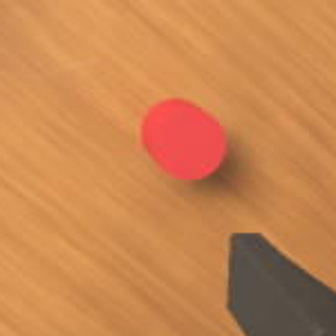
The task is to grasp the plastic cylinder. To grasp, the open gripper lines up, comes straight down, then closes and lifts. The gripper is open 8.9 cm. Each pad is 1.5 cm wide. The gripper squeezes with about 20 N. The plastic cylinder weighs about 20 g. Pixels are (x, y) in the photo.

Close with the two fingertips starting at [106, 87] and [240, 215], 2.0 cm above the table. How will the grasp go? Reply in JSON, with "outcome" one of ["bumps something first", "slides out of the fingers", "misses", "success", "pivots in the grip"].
{"outcome": "success"}
